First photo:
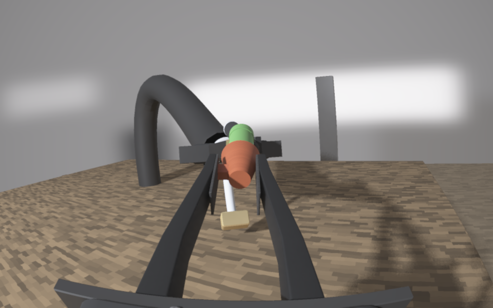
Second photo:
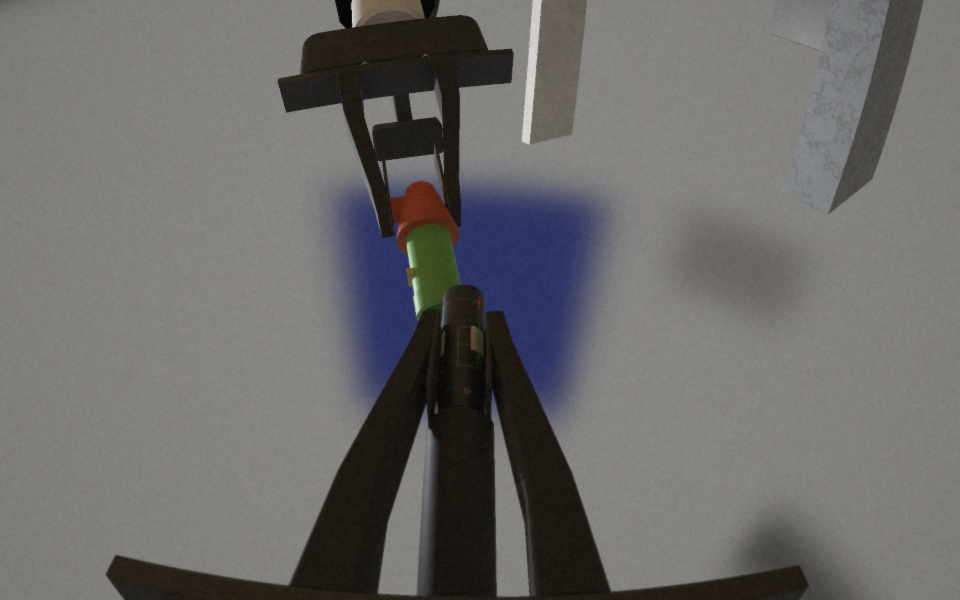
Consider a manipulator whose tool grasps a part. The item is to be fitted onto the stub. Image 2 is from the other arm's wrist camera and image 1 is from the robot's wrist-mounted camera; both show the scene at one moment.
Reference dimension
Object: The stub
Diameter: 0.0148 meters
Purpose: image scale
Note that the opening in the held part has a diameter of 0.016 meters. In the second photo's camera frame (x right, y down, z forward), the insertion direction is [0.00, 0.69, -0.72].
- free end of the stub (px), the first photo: x=251, y=149
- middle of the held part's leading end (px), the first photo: x=241, y=134
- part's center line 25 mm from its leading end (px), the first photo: x=240, y=149
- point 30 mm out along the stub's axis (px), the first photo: x=259, y=158
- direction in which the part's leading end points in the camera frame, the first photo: [0.00, -0.48, 0.88]
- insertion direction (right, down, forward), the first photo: [-0.19, -0.24, 0.95]
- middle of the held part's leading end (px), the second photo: x=442, y=314
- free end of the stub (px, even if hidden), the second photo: x=464, y=295
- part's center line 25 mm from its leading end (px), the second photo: x=432, y=261
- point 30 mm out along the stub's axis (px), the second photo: x=465, y=244
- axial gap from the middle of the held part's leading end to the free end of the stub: 4.4 mm
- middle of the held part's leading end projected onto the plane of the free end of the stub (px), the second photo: x=441, y=322
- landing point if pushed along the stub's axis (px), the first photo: x=240, y=133

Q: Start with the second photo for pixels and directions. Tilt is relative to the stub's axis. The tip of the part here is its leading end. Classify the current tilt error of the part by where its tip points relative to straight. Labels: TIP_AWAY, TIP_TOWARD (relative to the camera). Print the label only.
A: TIP_AWAY

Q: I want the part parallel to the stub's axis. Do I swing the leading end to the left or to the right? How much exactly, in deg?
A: left, 12 degrees

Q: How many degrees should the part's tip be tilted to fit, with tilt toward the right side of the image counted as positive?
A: -12°

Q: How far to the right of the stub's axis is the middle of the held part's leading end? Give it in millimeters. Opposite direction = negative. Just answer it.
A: -7.8

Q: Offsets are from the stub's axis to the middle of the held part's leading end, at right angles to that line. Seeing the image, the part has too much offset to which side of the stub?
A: The left

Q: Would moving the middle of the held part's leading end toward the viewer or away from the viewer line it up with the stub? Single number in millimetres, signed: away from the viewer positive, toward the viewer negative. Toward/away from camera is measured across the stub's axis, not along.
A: -14.4

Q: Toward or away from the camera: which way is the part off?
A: Away from the camera
